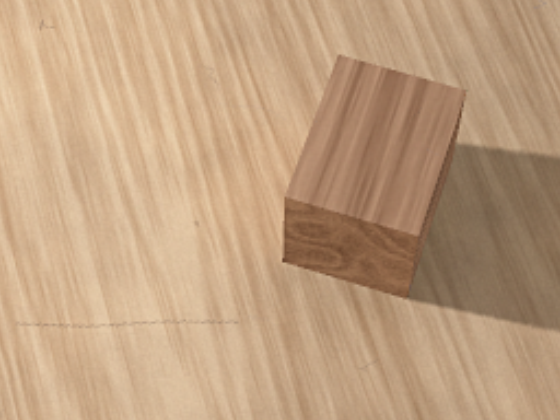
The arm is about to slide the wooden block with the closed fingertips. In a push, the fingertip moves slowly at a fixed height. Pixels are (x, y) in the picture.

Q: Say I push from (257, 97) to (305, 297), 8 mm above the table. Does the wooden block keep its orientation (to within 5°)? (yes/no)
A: no
